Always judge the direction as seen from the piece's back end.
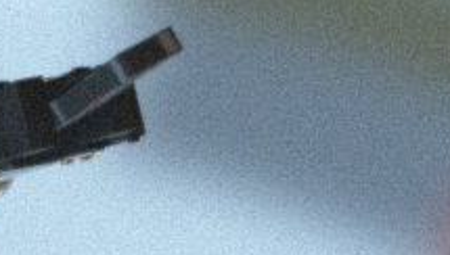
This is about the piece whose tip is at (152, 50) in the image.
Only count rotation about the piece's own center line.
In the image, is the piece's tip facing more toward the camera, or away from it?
Toward
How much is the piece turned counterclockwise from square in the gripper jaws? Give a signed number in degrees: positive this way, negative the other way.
-16
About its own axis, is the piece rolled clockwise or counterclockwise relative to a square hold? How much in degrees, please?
Clockwise, 16°
